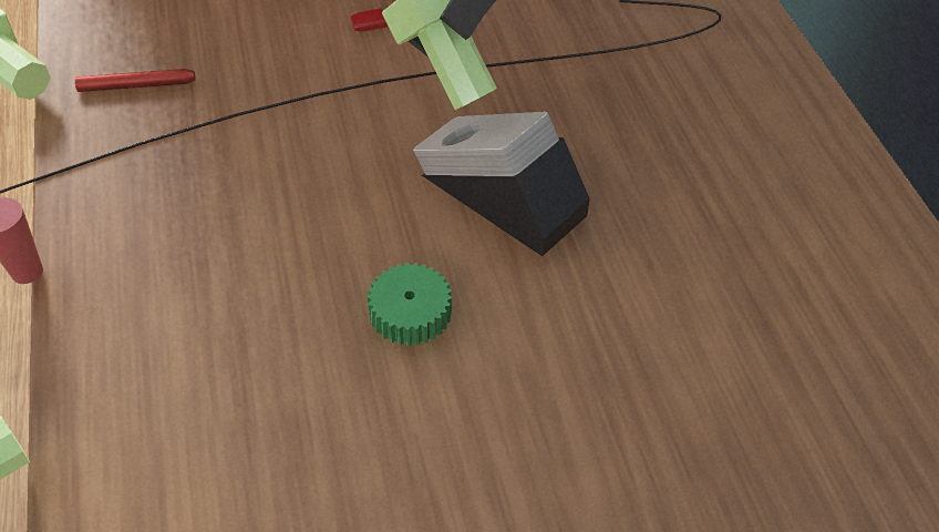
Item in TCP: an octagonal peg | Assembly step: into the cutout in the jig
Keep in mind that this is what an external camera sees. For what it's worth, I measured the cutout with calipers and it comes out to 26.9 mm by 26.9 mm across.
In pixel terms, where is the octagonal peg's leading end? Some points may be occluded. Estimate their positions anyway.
(476, 99)

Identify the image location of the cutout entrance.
(461, 134)

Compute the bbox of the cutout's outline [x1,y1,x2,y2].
[441, 123, 480, 145]

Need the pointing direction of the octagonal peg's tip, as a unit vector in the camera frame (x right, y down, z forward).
[0.45, 0.88, 0.15]

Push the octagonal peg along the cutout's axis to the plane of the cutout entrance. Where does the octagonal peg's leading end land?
(490, 131)

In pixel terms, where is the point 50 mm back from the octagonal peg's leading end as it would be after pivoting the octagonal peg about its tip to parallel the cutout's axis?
(441, 23)

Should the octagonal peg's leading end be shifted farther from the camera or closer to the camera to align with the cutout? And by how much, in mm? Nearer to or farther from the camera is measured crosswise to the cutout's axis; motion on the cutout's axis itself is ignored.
Hard to tell from this view: somewhere between 14.0 mm farther and 25.0 mm farther. A closer look or another angle would help.

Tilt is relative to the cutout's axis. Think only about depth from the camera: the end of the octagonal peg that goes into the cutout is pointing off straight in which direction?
Toward the camera

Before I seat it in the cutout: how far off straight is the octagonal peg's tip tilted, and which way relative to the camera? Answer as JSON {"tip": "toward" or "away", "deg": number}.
{"tip": "toward", "deg": 15}
